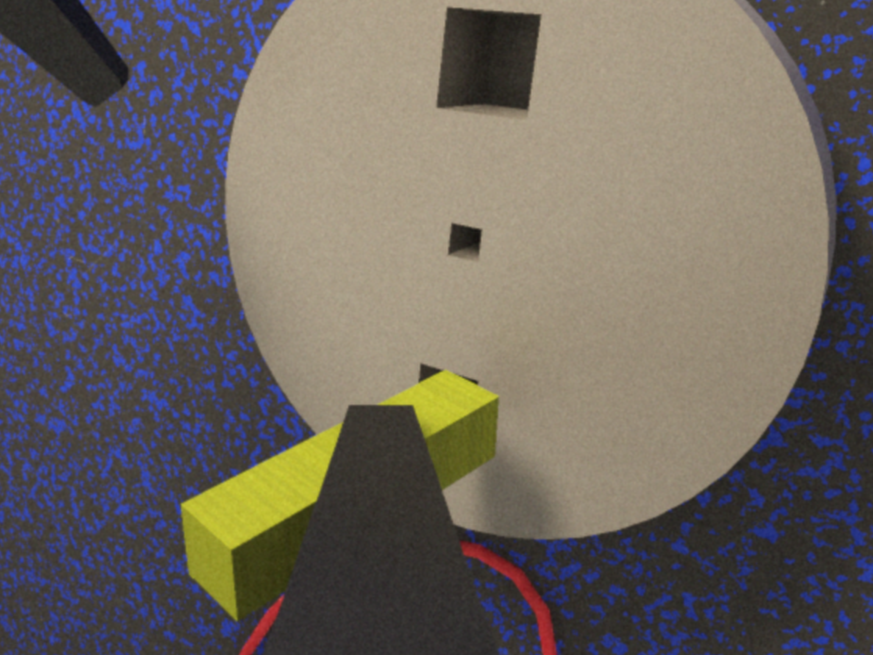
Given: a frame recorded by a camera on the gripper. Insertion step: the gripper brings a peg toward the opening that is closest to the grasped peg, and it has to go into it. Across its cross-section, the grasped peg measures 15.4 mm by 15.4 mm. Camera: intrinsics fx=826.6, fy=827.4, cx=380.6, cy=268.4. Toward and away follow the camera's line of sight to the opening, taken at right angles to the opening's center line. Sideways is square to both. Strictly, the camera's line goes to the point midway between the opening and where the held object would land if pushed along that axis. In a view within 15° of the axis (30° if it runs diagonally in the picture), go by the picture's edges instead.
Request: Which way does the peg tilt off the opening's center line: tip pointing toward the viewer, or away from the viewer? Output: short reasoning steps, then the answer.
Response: Tip at x=470, y=412
50 mm back along its center line: x=290, y=515
If it were straight, that would be at x=347, y=513
The difference has a component of 56.9 px away from the viewer
At about 4.09 px/mm, that's 56.9 / 4.09 = 13.9 mm
Its back end leans asin(13.9 / 50) = 16° that way, so its tip points toward the viewer
Final answer: Toward

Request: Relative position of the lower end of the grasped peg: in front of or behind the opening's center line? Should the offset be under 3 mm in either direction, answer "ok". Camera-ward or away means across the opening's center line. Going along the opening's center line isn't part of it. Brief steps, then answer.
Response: Tip at x=470, y=412, opening at x=445, y=401
Gap along the axis ≈ 11.9 mm
Pushed straight in, it lands at x=491, y=395
Its miss has a component of 40.3 px toward the viewer
Scale that way ≈ 3.55 px/mm
Offset = 40.3 / 3.55 = 11.4 mm
Final answer: In front

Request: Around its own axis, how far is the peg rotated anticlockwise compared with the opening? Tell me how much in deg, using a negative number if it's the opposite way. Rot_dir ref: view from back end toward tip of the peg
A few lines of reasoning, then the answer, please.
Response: Across its tip, its midline runs from x=444, y=399 to x=497, y=426
Matched to the opening, that would run from x=444, y=399 to x=497, y=426
So it's rolled about 0°
Final answer: 0

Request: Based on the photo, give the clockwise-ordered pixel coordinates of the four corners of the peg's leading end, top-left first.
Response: x=445, y=369, x=499, y=396, x=495, y=456, x=443, y=427

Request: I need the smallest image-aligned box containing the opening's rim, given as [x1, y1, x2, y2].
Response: [414, 363, 478, 440]

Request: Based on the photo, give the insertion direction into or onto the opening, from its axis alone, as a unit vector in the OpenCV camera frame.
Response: [0.51, -0.20, 0.84]

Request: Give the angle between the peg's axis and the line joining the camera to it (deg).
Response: 49

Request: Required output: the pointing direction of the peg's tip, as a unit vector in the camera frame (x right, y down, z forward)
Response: [0.73, -0.27, 0.63]
